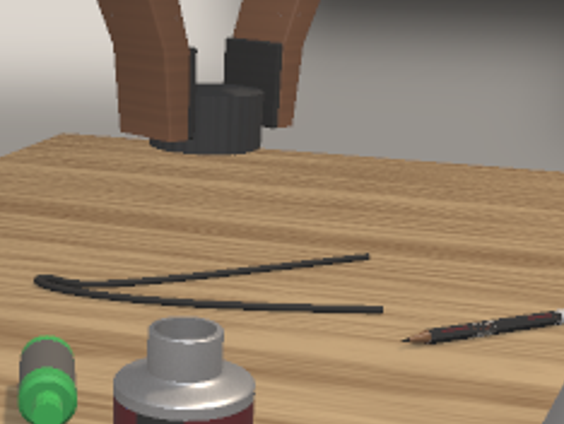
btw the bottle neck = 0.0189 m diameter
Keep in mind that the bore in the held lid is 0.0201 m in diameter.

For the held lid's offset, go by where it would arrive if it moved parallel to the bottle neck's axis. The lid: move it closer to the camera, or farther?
Farther

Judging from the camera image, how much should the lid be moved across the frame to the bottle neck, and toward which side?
3.1 mm toward the left

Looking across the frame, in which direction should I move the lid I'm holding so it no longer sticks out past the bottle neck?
To the left.

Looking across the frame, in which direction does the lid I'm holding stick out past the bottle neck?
To the right.
